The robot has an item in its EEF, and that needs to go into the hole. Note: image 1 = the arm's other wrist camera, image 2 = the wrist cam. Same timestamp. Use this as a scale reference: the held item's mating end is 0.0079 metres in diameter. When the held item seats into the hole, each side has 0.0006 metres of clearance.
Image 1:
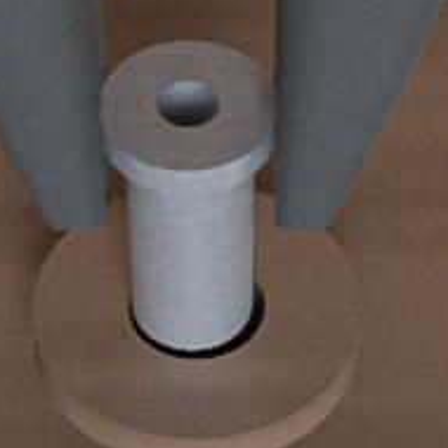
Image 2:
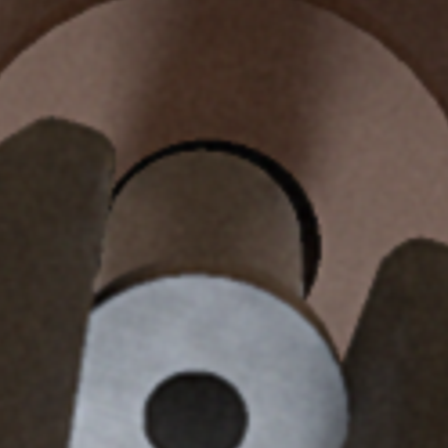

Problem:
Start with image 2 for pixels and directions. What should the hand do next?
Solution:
It's lined up and straight, so push it straight in.
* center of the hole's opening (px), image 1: [196, 305]
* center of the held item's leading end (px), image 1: [192, 302]
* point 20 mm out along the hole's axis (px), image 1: [192, 88]
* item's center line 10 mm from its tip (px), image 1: [190, 200]
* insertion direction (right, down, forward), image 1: [0.00, 0.55, 0.83]
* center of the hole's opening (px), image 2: [208, 247]
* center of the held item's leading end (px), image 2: [202, 244]
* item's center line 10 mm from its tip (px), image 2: [198, 333]
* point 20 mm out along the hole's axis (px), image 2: [201, 440]
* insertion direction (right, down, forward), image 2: [0.00, -0.32, 0.95]
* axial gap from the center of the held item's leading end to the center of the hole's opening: 0.2 mm
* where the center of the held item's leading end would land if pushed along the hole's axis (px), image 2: [202, 242]
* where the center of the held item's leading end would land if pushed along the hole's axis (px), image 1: [192, 304]
